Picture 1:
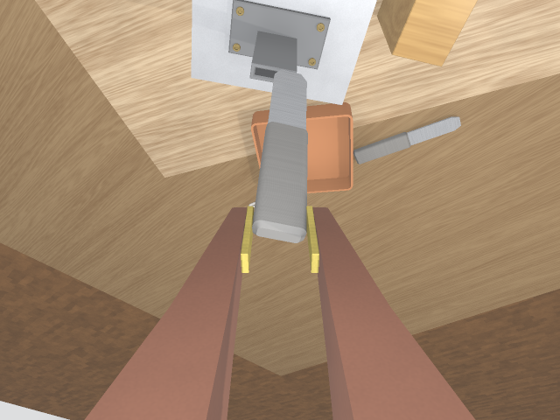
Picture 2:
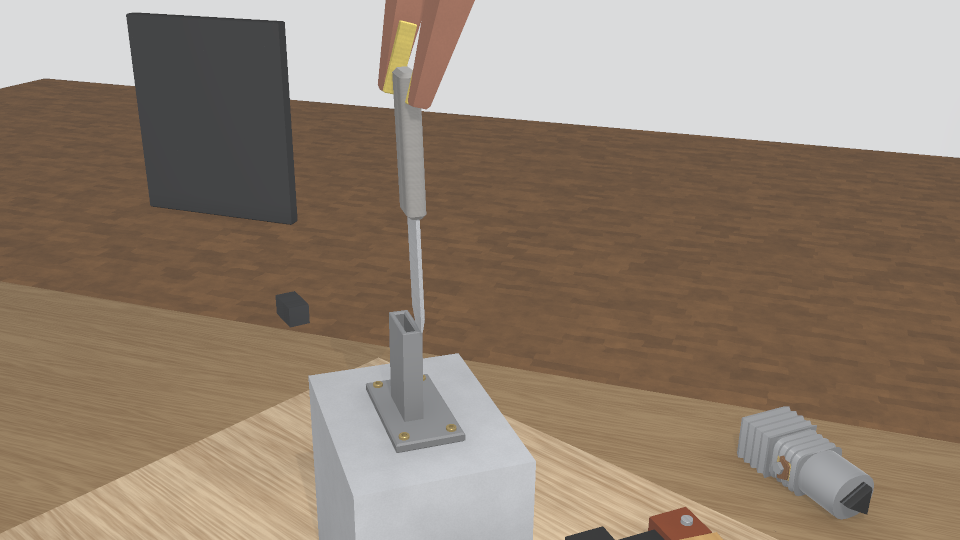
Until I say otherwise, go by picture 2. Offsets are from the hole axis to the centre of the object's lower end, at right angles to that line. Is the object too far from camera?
No
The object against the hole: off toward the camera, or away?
toward the camera
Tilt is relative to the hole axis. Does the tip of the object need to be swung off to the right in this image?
No.
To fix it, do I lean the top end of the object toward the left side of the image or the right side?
Right side
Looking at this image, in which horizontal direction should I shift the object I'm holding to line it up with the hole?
To the left.
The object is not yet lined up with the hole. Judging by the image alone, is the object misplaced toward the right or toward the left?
Toward the right
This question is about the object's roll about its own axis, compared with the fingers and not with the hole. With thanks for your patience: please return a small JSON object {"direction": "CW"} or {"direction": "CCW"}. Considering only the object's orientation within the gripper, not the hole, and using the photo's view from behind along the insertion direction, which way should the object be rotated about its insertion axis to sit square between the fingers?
{"direction": "CCW"}
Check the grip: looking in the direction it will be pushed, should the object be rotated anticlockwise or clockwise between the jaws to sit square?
It should be rotated anticlockwise between the jaws.
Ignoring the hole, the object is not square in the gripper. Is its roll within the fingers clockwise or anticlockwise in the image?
Clockwise
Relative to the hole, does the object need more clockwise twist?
No.
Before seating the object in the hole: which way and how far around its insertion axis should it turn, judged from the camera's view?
counterclockwise 3.1°
